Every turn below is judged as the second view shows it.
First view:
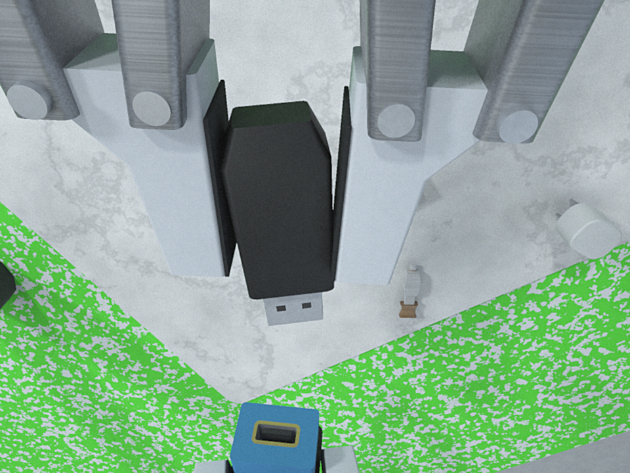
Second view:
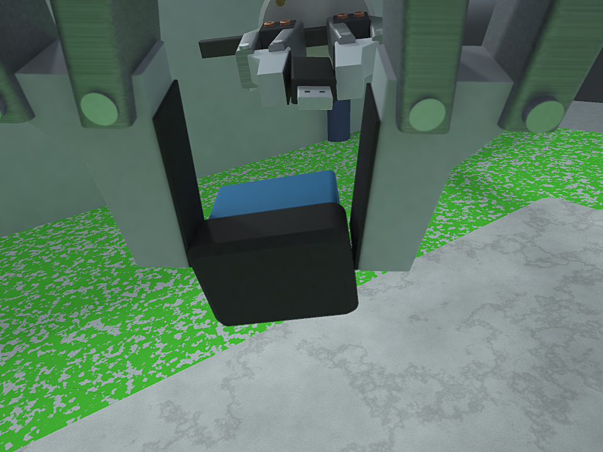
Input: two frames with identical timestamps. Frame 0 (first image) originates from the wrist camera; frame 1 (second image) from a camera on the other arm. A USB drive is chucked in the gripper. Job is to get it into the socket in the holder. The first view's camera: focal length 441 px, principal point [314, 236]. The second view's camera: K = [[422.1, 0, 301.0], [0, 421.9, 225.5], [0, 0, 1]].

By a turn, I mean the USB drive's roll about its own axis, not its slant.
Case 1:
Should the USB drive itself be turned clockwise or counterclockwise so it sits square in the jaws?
Counterclockwise
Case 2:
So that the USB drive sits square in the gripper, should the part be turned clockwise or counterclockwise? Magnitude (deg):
Counterclockwise, 8°
